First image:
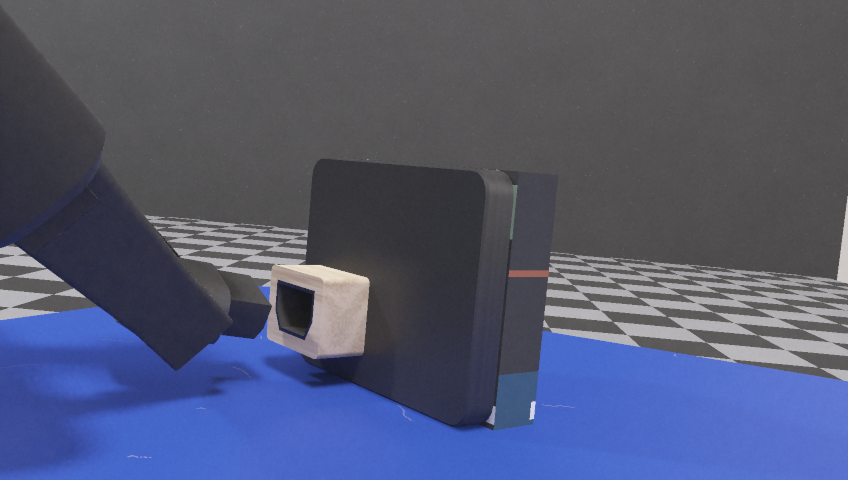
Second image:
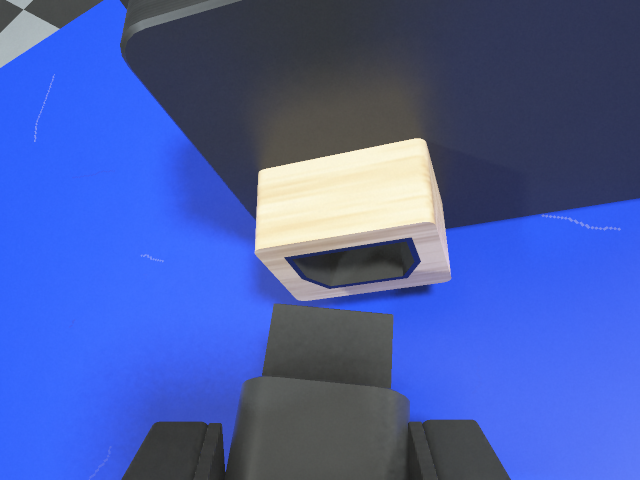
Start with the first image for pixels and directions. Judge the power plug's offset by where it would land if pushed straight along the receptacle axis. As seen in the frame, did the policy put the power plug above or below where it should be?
Above
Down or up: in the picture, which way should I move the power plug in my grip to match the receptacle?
down
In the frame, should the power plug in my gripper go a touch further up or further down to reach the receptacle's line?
down
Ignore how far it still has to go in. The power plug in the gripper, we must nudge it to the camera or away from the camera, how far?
To the camera, 5.1 mm.
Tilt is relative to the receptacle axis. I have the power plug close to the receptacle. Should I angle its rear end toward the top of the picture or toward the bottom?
Bottom
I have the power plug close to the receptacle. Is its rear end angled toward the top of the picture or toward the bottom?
Top
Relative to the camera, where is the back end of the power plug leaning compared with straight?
Away from the camera
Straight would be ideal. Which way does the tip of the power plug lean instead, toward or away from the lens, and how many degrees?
Toward the lens, 2.0°
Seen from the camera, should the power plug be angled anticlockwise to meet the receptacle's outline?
Yes
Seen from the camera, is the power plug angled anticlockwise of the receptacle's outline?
No
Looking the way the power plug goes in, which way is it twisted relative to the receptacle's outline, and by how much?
Clockwise, 18.2°
